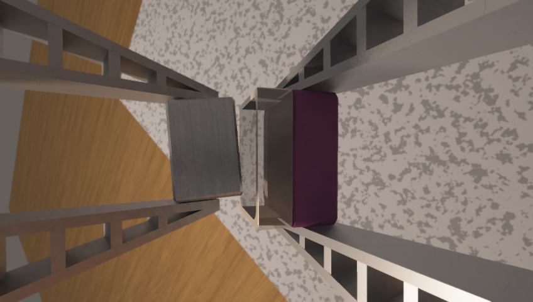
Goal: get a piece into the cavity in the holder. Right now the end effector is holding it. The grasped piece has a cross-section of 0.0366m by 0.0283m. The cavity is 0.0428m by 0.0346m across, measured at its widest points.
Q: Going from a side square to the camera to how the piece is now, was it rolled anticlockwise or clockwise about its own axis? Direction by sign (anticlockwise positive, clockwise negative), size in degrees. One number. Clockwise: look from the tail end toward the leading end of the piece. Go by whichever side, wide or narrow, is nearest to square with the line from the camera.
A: 5
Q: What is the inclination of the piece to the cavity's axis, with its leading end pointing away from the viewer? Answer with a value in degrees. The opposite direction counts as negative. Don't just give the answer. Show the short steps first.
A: If it were straight, the piece would be seen about 82° from end-on
It's seen about 86° from end-on
Its tail end leans 86 - 82 = 4° away from the viewer, so its leading end points toward the viewer
Answer: -4
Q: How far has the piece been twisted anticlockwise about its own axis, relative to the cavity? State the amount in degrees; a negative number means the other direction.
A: 4
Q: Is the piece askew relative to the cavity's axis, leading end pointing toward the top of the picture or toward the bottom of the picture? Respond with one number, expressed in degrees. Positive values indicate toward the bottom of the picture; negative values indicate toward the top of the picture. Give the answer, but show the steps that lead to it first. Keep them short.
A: Leading end at (236, 148)
20 mm back along its center line: (185, 152)
If it were straight, that would be at (185, 148)
The difference has a component of 4.3 px toward the bottom of the picture
At about 2.53 px/mm, that's 4.3 / 2.53 = 1.7 mm
Its tail end leans asin(1.7 / 20) = 5° that way, so its leading end points toward the top of the picture
Answer: -5
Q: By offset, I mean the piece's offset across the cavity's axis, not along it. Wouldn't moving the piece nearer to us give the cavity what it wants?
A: Yes
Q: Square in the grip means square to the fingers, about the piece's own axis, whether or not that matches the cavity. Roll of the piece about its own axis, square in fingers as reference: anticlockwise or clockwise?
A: Anticlockwise
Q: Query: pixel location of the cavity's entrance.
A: (246, 158)
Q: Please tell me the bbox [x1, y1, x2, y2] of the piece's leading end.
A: [230, 98, 243, 192]
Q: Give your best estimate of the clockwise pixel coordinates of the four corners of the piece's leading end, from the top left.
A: (234, 98), (243, 192), (237, 189), (230, 114)
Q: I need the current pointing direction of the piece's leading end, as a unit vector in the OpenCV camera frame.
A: [0.97, -0.09, 0.21]
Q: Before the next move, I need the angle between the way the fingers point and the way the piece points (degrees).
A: 26°
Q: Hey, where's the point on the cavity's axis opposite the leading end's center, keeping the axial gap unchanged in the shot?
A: (238, 158)
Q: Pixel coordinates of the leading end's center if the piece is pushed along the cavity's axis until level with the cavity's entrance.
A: (244, 148)
